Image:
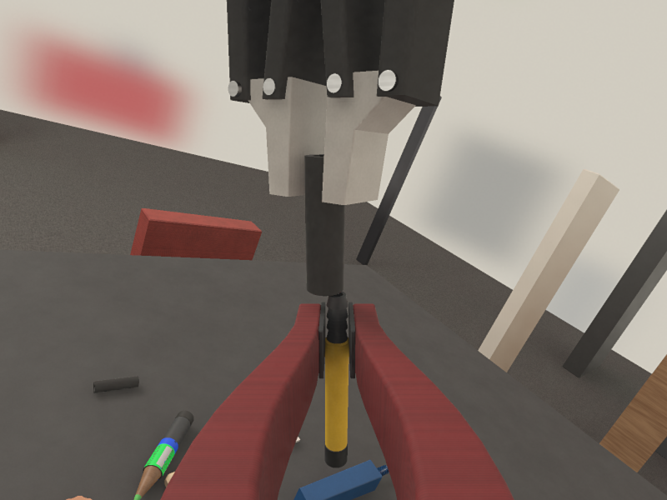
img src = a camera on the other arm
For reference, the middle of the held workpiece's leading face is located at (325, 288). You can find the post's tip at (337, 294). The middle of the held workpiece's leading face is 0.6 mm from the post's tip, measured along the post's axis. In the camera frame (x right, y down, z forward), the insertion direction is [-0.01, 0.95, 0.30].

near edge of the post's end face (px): (337, 298)
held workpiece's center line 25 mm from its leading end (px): (325, 216)
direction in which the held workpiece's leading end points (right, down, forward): [-0.01, 0.96, 0.28]
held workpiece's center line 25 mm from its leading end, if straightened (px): (325, 216)
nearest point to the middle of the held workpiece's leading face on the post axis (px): (337, 292)
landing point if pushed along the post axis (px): (325, 290)
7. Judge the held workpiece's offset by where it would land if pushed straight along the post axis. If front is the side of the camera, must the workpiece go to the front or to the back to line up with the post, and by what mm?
To the front, 3.1 mm.
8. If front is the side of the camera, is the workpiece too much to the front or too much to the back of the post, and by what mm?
Too much to the back, 3.1 mm.
